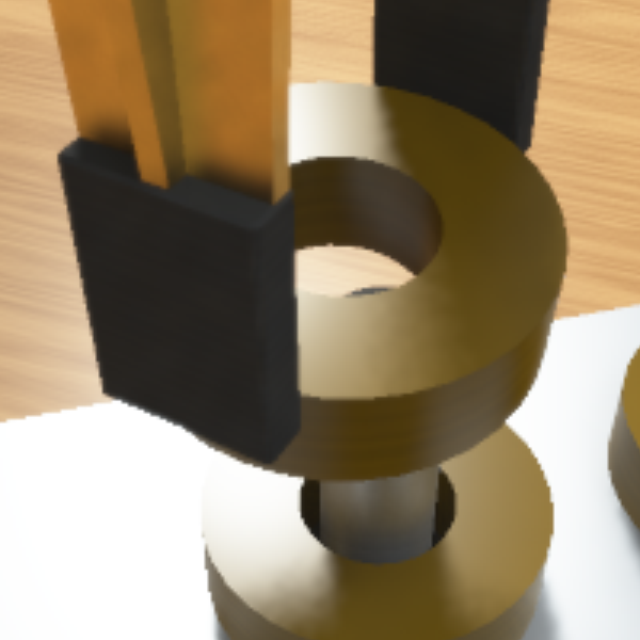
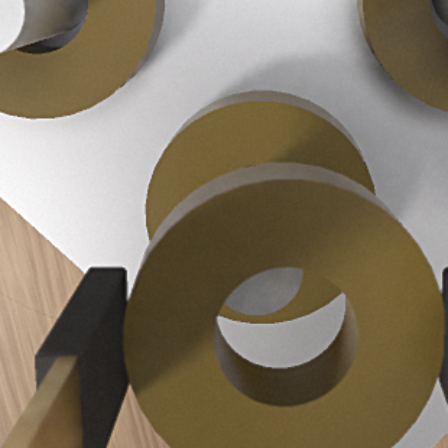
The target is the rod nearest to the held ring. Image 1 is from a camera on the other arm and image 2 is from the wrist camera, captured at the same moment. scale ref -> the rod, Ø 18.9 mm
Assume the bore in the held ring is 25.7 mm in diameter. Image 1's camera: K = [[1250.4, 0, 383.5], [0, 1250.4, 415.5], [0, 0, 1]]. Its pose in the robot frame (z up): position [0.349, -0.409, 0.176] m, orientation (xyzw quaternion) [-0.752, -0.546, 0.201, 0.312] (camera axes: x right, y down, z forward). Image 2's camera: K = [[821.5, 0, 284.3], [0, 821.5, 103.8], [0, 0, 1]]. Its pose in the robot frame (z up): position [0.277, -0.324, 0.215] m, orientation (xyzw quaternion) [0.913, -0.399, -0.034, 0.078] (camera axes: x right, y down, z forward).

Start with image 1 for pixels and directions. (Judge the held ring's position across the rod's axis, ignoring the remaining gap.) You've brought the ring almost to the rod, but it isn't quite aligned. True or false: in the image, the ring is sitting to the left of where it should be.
True

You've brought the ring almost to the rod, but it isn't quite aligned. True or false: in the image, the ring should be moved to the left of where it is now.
False

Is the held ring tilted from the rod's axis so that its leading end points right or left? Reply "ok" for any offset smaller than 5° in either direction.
ok

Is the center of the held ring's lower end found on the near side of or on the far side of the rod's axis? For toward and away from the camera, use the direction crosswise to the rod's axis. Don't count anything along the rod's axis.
near side

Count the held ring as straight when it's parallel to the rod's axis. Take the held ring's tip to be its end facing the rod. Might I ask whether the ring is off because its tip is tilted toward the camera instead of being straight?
No

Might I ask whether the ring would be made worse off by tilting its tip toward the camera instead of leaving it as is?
No

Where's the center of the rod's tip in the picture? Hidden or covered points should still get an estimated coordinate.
[386, 330]

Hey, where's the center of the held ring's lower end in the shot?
[337, 311]

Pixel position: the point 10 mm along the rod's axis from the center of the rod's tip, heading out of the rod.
[389, 275]

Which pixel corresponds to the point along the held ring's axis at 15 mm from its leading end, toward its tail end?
[341, 230]

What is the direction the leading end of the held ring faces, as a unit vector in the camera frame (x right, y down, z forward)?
[-0.06, 0.62, 0.78]

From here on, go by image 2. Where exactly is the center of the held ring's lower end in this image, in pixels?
[280, 305]

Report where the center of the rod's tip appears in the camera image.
[256, 271]

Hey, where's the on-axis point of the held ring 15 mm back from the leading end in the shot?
[286, 335]

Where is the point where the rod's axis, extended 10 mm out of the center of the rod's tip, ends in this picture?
[254, 290]

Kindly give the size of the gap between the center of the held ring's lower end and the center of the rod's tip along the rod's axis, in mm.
5.0 mm

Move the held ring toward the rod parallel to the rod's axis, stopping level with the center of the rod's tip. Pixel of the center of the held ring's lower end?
[281, 295]

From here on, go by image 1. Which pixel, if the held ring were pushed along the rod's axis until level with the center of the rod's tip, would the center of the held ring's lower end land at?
[337, 338]

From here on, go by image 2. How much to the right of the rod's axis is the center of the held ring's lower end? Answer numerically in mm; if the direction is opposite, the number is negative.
5.3

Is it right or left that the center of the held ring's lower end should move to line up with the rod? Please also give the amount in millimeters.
left, 5.3 mm

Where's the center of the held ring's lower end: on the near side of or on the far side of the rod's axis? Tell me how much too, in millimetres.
far side, 4.9 mm

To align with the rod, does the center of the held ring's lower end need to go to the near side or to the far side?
near side
